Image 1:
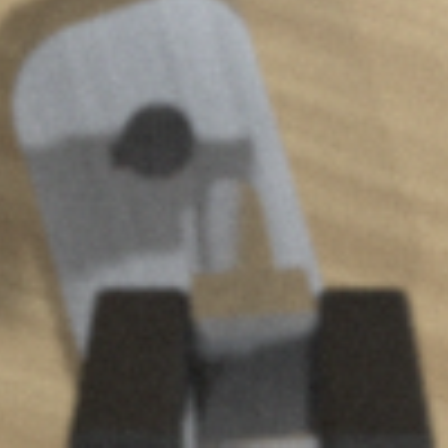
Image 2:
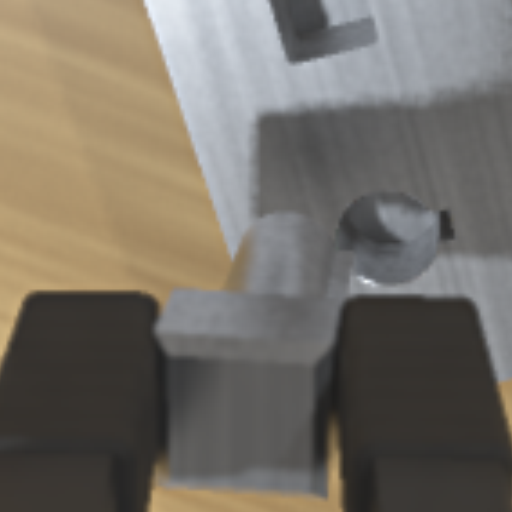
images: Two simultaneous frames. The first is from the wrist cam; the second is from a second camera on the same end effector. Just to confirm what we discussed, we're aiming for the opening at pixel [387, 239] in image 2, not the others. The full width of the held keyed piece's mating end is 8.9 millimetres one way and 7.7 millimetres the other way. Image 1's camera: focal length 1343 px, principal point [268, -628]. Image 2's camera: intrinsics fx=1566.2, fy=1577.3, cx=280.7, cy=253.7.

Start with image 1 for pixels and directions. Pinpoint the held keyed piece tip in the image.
[228, 216]
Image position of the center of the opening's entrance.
[157, 141]
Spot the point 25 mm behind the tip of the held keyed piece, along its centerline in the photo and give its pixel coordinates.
[255, 382]
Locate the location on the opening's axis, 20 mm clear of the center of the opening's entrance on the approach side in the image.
[163, 237]
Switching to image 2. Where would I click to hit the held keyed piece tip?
[287, 259]
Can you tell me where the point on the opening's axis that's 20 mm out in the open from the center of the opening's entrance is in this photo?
[375, 358]
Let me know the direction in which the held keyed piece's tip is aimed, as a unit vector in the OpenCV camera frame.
[0.12, -0.38, 0.92]
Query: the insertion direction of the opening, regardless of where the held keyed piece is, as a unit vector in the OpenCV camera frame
[0.10, -0.43, 0.90]
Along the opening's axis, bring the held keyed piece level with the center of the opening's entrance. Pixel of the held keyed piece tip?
[301, 202]
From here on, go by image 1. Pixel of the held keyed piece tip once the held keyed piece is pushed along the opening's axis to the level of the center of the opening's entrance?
[221, 165]
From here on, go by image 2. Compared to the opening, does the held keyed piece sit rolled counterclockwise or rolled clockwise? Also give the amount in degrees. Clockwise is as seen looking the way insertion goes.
clockwise, 17 degrees
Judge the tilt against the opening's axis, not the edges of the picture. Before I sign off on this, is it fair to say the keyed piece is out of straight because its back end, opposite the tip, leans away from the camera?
No
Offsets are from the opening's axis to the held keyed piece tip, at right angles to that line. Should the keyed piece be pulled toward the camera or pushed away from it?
pushed
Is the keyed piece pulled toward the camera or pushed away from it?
pulled
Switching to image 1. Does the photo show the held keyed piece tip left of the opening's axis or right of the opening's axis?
right
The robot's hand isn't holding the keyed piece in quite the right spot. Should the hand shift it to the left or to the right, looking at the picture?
It should shift it to the left.
